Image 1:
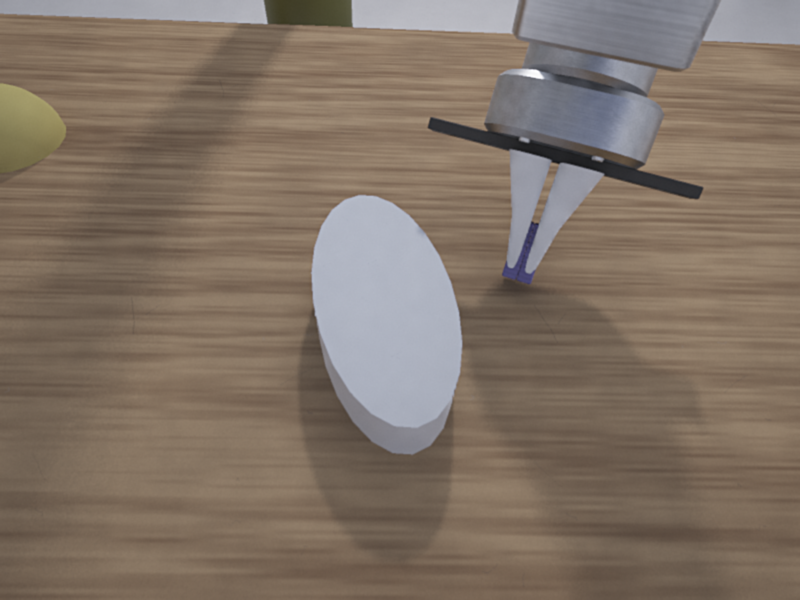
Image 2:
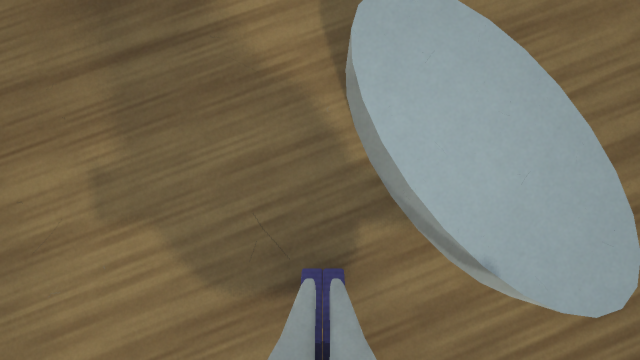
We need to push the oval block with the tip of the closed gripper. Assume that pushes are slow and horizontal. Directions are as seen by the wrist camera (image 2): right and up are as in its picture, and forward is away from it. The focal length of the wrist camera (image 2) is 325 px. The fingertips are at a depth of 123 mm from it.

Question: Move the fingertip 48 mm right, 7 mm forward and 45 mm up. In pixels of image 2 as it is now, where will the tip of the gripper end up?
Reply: (442, 166)

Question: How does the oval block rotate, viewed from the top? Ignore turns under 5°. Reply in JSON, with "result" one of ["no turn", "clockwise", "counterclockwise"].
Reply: {"result": "no turn"}

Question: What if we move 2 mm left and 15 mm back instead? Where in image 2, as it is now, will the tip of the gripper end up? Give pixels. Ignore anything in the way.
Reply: (316, 298)

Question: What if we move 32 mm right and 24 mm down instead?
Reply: (406, 346)

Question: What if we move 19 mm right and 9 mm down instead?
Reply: (373, 306)
